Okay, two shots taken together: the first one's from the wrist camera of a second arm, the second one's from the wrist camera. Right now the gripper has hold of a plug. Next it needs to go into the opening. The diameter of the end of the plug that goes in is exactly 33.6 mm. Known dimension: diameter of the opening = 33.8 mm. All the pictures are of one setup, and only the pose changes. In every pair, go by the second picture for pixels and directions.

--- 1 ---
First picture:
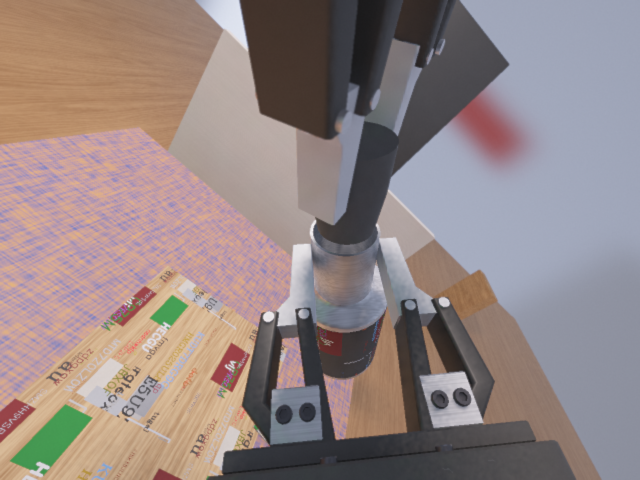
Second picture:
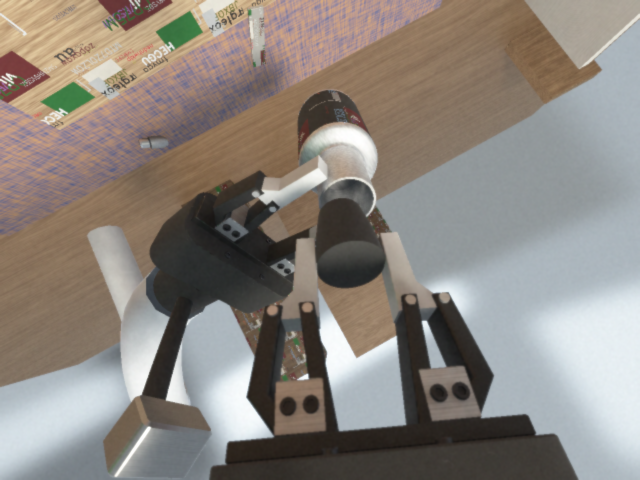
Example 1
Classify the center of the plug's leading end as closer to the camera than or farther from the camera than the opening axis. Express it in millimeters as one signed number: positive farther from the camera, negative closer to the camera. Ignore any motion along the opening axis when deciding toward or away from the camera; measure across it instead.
+2.0

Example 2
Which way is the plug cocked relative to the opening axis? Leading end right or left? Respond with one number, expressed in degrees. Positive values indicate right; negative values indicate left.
-1

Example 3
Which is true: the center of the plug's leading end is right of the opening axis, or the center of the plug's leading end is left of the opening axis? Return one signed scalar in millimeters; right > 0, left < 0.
-6.3

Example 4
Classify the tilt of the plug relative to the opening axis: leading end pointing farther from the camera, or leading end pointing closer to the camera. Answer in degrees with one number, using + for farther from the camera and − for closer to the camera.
0

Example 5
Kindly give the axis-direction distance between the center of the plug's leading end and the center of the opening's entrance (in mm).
9.6 mm

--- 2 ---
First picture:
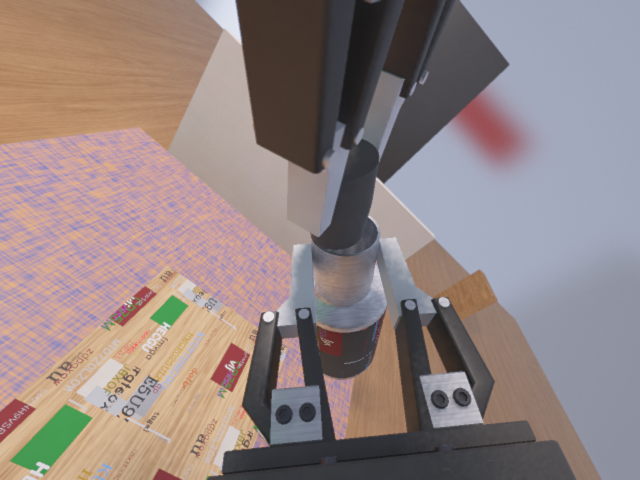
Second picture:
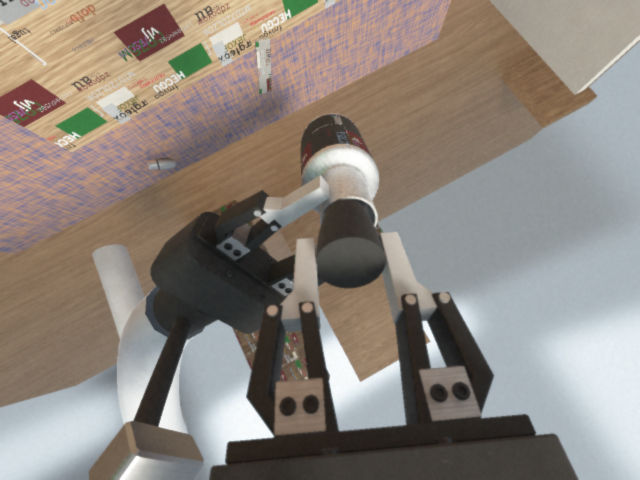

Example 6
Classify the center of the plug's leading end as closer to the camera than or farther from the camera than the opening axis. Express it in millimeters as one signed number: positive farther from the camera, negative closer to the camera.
-4.0

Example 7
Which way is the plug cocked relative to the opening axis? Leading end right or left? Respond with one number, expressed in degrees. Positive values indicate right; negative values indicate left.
+3

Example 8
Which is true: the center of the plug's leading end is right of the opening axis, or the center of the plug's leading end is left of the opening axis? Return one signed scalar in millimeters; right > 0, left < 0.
-1.8

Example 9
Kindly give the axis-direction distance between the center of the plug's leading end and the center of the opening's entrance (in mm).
1.0 mm

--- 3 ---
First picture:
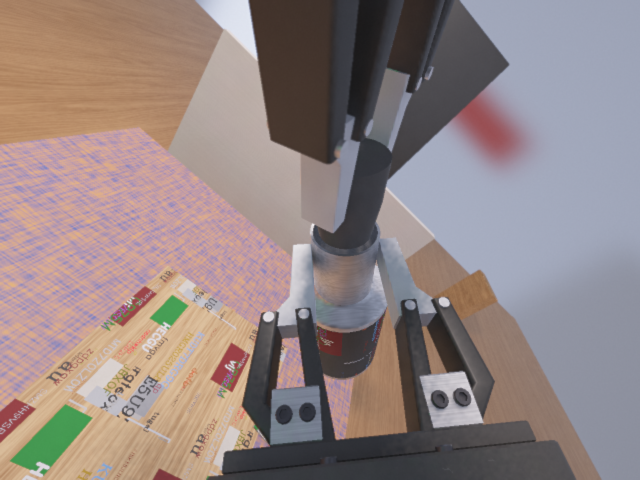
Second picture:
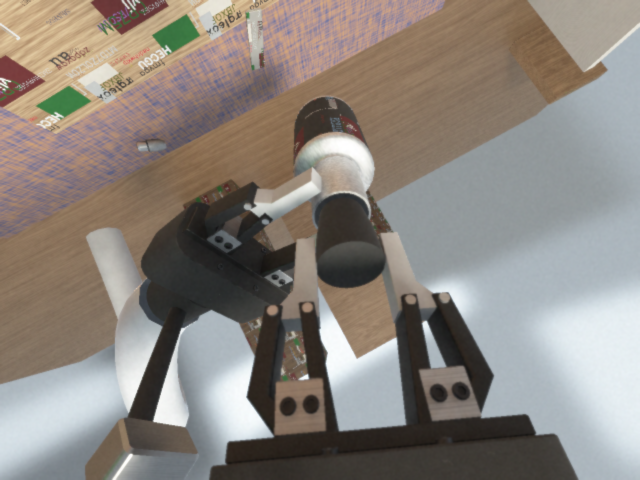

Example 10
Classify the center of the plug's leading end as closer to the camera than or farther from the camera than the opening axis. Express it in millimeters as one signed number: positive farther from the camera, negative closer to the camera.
0.0

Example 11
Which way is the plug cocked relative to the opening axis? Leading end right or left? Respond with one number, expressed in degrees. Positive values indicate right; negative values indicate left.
0

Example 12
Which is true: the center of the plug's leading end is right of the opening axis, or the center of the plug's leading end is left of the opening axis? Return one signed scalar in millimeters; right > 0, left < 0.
0.0

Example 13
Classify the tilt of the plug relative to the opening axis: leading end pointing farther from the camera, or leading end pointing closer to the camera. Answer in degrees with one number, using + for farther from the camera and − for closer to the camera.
0

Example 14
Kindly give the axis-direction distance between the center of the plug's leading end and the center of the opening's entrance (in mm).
0.1 mm

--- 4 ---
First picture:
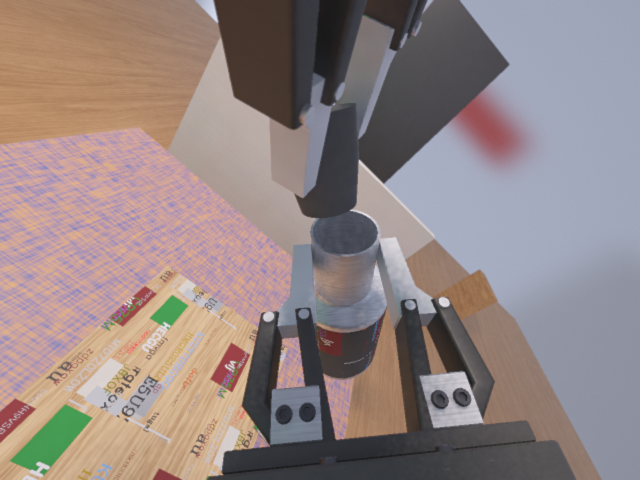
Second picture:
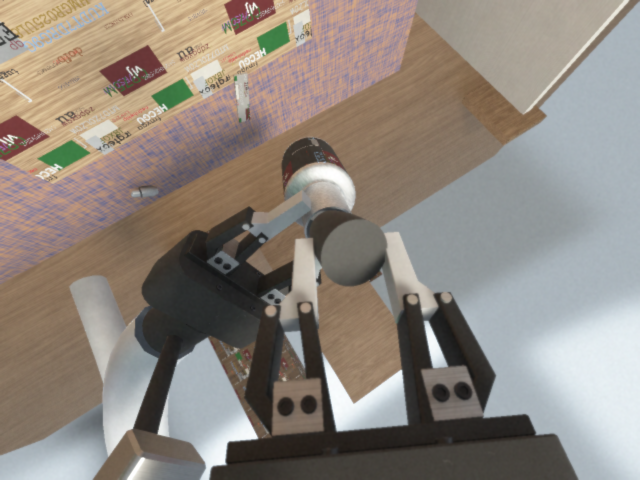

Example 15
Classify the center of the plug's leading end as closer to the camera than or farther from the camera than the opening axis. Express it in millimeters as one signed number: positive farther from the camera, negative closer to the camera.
-8.5

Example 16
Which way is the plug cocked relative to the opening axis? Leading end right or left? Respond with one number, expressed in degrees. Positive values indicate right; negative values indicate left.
-12

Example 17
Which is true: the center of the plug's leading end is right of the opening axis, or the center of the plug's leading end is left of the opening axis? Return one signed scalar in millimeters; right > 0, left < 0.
-0.4

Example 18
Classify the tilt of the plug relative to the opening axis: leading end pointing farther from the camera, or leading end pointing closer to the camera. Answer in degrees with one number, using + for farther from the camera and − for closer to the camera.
+13

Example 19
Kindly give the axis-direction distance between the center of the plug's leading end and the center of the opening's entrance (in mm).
14.4 mm

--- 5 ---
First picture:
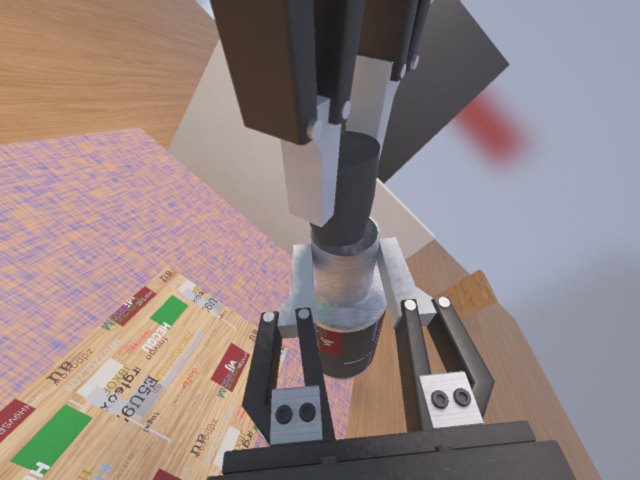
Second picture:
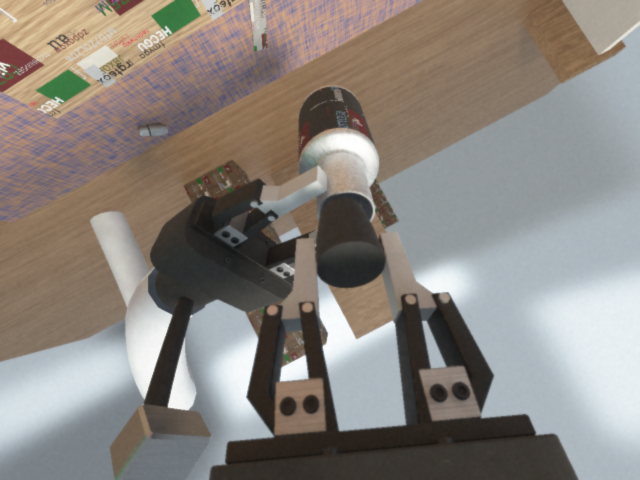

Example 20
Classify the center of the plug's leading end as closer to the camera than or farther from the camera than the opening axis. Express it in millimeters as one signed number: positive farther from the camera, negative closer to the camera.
-2.1

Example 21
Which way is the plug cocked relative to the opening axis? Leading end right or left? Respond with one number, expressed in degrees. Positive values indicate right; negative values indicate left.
-1

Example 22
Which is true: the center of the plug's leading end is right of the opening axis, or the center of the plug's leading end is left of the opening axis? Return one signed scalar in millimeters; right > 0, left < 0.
-3.0

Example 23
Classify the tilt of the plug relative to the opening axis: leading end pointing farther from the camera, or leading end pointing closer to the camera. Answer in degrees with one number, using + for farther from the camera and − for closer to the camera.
+4

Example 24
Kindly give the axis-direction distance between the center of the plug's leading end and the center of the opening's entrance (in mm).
3.3 mm
